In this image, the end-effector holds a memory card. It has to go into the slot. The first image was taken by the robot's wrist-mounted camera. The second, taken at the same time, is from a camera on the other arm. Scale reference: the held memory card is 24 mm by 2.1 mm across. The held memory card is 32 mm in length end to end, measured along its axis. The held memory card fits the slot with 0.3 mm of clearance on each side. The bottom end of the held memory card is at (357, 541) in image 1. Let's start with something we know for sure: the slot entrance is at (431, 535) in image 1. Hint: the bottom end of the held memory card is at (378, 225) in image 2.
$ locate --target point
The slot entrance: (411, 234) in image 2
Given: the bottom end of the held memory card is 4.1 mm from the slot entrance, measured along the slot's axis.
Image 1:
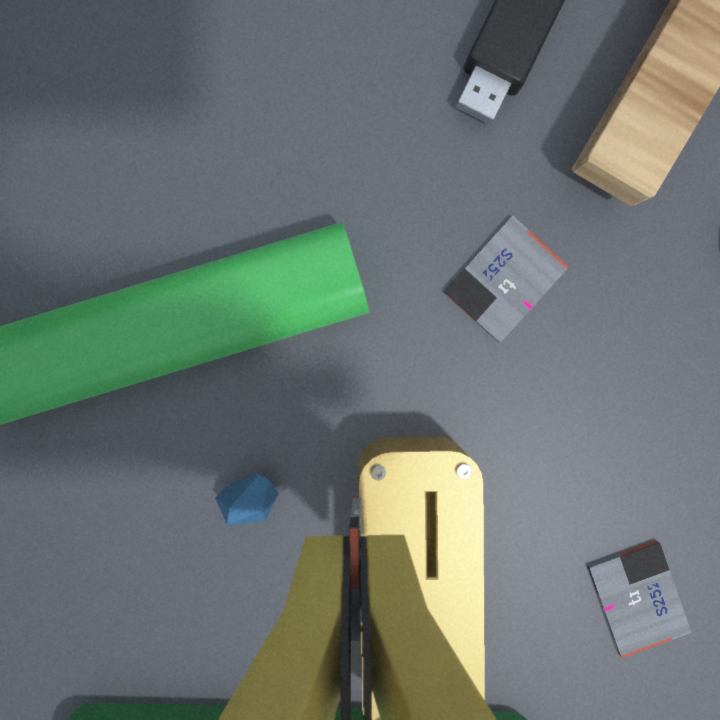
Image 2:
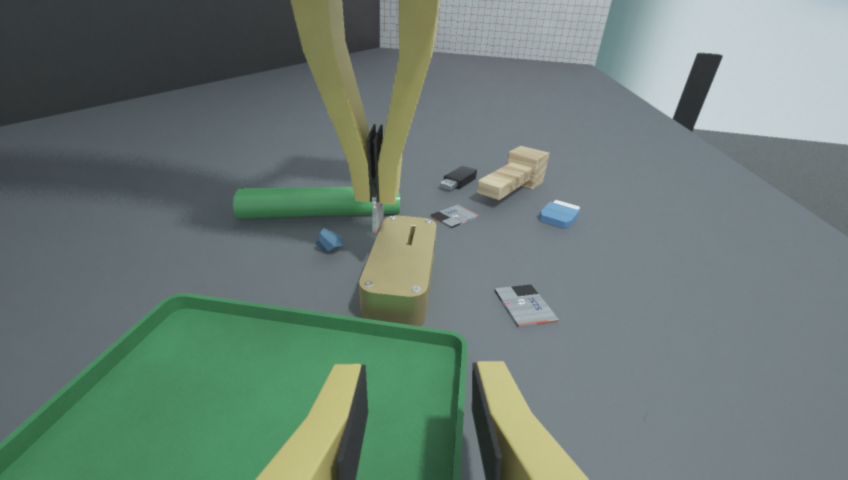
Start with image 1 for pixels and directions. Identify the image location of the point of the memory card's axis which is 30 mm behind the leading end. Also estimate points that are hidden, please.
(355, 580)

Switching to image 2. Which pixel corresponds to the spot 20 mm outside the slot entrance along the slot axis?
(412, 205)

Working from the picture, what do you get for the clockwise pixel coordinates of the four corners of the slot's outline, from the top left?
(411, 225), (415, 225), (411, 244), (406, 244)

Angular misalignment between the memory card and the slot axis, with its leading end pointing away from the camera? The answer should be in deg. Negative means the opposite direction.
-6

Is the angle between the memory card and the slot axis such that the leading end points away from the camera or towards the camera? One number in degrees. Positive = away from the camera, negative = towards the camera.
-6

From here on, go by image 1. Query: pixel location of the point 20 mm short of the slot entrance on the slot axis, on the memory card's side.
(442, 565)

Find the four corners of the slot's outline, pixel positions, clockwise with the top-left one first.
(426, 492), (435, 492), (436, 578), (427, 578)

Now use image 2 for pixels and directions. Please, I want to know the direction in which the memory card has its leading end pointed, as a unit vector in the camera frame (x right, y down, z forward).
[-0.04, 0.91, 0.42]

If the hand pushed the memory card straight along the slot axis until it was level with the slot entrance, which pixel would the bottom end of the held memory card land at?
(378, 231)

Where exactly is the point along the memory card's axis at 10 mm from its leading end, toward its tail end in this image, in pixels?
(378, 210)

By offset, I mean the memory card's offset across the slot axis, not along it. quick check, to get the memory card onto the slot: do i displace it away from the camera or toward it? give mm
toward the camera, 3.3 mm

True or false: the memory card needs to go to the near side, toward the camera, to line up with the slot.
True

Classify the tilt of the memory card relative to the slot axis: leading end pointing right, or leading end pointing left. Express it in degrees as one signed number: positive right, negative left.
0

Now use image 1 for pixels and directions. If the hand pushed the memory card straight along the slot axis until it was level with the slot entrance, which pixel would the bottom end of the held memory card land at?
(357, 536)
